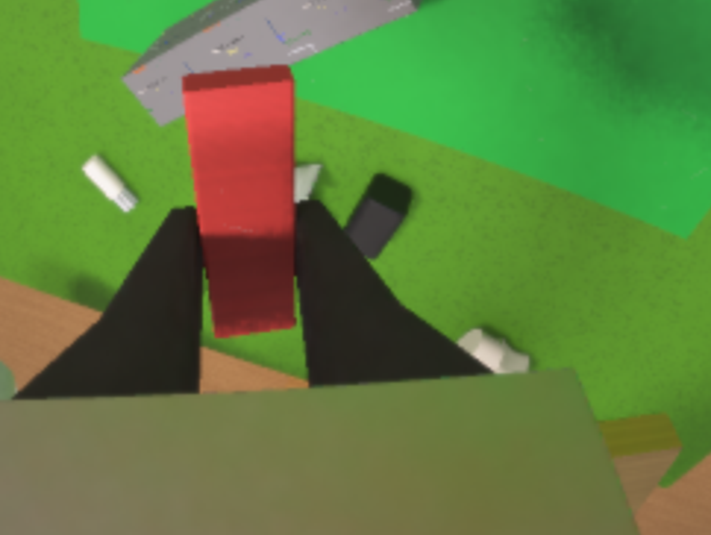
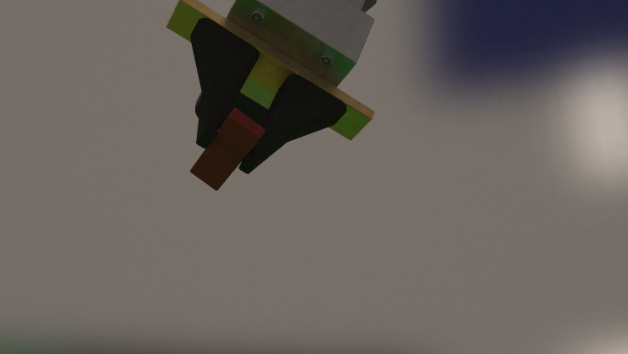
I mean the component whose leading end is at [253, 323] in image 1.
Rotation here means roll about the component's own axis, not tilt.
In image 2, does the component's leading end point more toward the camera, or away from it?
toward
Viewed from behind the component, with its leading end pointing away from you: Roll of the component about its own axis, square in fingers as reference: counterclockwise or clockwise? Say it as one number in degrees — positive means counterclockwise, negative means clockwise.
6
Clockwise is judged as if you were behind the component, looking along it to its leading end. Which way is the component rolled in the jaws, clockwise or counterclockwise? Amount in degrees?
counterclockwise, 6°
